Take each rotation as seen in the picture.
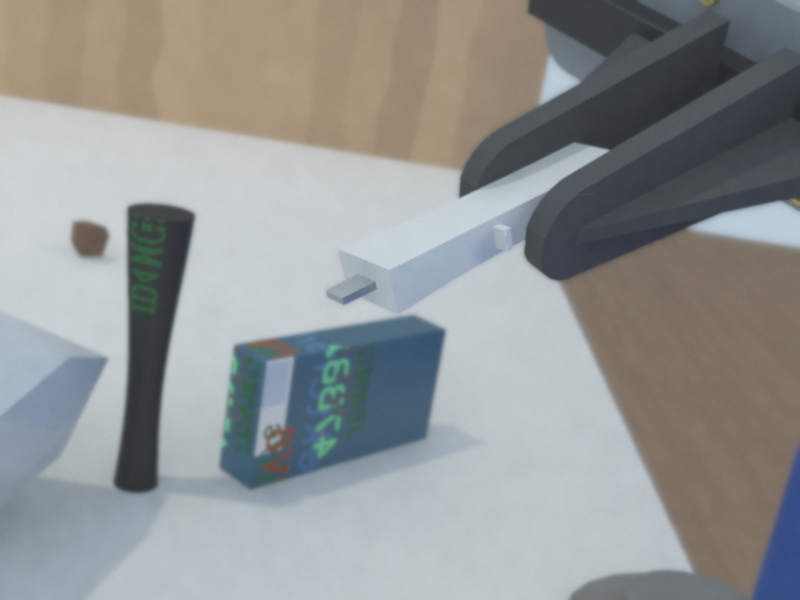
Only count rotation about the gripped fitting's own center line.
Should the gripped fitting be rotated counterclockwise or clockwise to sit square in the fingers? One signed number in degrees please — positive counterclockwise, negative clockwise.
-18
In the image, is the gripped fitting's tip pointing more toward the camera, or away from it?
toward
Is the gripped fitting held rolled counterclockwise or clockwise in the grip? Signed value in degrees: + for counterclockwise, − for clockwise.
18
